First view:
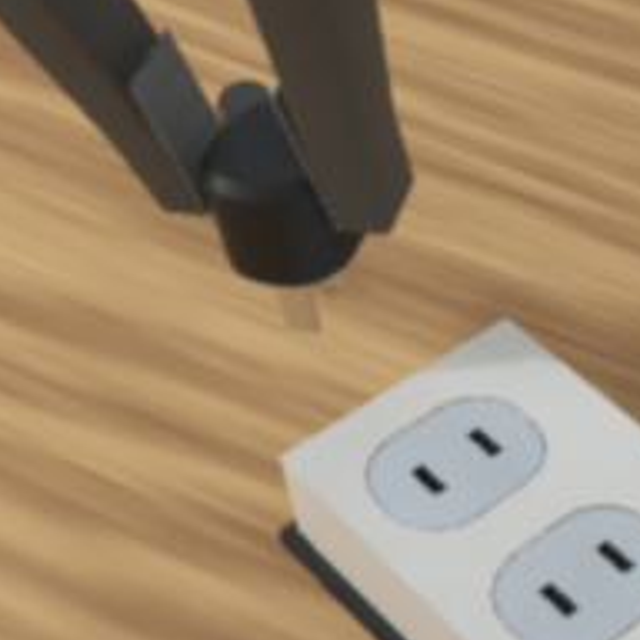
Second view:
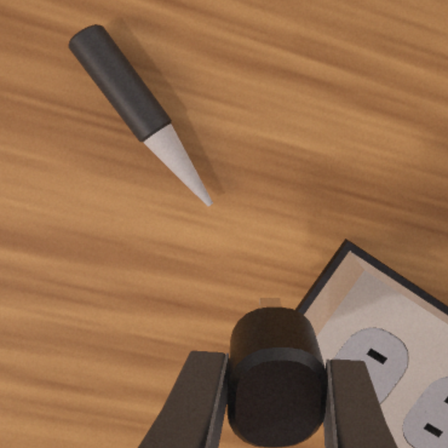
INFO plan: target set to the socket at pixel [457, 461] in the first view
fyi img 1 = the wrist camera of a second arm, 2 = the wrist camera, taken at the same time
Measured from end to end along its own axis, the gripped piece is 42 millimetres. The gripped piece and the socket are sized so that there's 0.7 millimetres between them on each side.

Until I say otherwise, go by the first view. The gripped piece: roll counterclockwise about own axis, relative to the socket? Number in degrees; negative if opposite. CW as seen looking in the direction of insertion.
+32
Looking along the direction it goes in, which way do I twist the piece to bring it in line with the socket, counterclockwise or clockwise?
Twist it 32° clockwise.
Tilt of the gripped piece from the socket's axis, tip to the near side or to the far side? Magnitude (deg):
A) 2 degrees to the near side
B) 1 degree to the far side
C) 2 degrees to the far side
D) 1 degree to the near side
C
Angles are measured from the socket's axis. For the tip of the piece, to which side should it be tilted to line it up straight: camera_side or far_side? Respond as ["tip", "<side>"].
["tip", "camera_side"]
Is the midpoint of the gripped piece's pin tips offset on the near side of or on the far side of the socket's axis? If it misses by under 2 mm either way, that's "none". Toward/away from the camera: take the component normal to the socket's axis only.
far side
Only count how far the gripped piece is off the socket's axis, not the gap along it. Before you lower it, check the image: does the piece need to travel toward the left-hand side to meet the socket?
No
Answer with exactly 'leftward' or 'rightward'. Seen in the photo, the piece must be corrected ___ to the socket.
rightward
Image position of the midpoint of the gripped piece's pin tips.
(318, 305)
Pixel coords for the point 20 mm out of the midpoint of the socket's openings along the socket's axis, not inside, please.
(446, 386)
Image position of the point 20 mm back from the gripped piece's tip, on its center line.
(298, 230)
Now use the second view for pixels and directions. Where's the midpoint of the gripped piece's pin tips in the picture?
(268, 318)
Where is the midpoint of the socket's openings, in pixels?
(366, 370)
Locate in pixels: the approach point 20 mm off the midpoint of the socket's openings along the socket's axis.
(383, 406)
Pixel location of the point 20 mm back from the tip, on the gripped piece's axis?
(272, 352)
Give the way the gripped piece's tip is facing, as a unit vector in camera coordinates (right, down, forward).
[-0.10, -0.22, 0.97]
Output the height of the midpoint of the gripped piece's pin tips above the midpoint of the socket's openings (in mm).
8.1 mm
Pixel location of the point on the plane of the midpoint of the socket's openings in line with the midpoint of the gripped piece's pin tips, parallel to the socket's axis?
(267, 307)
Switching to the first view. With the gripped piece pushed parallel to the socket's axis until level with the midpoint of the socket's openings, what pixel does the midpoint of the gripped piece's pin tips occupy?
(324, 335)
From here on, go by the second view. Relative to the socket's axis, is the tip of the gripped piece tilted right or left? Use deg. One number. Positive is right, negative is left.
+1
